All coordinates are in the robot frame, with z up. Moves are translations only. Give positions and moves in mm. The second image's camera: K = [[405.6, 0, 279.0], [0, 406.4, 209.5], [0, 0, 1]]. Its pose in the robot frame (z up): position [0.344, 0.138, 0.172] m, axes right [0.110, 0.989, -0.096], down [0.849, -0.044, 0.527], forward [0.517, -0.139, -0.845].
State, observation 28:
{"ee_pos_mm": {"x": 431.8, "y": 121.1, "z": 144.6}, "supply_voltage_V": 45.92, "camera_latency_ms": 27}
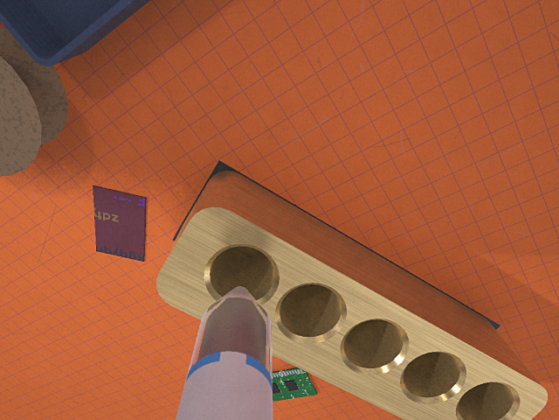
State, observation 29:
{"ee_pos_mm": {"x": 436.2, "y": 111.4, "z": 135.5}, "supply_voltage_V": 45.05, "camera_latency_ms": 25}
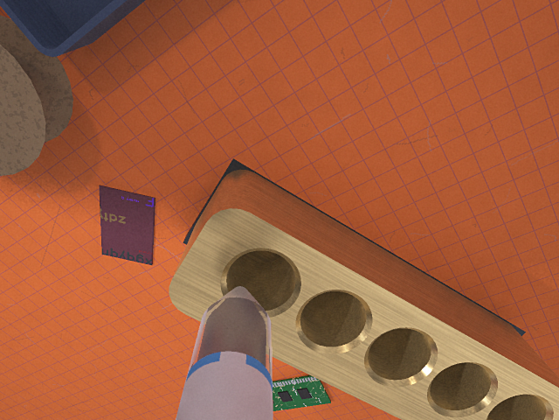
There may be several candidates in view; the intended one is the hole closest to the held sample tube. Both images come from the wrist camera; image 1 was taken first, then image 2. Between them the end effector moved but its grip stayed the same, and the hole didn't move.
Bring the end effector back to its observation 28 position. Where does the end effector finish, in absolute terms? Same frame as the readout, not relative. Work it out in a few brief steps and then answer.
Now at {"x": 436.2, "y": 111.4, "z": 135.5}
Move by {"x": -4.4, "y": 9.7, "z": 9.1}
x: 436.2 - 4.4 = 431.8
y: 111.4 + 9.7 = 121.1
z: 135.5 + 9.1 = 144.6
Final answer: {"x": 431.8, "y": 121.1, "z": 144.6}
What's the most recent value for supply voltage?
45.05 V
